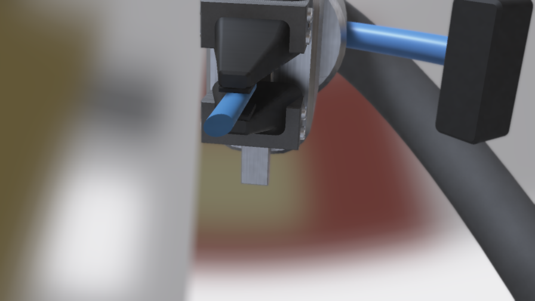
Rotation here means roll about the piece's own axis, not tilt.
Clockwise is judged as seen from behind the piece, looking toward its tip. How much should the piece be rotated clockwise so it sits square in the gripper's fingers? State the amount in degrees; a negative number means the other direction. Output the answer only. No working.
-24

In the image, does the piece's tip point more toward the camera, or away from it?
Toward
